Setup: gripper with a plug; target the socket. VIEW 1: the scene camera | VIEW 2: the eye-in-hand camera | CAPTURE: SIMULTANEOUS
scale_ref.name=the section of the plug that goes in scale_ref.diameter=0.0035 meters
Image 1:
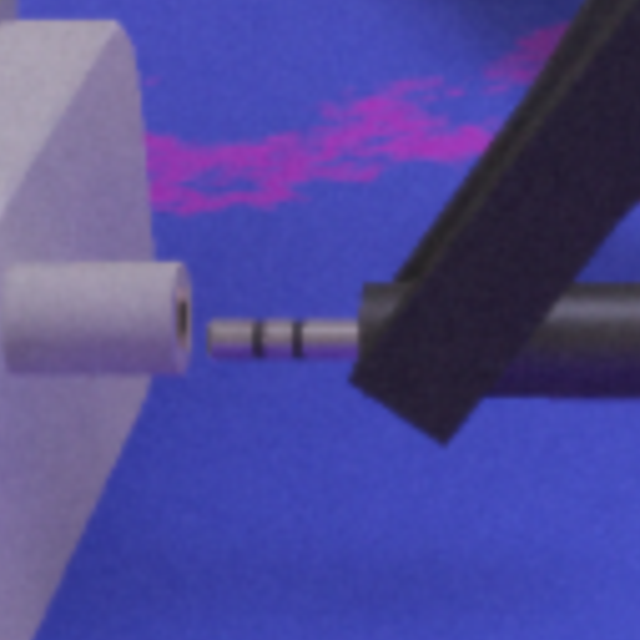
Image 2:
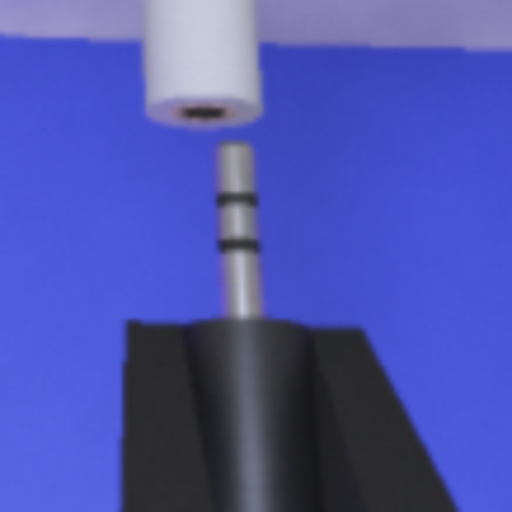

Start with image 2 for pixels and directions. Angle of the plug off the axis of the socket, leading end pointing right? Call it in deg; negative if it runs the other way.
0
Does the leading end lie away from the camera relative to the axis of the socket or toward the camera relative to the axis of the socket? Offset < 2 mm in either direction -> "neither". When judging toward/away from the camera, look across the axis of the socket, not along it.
away
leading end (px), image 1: (208, 340)
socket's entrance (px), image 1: (181, 318)
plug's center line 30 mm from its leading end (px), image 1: (550, 340)
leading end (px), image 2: (233, 143)
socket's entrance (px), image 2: (203, 112)
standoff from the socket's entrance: 1.6 mm
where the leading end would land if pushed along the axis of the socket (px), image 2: (232, 123)
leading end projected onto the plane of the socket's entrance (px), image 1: (190, 340)
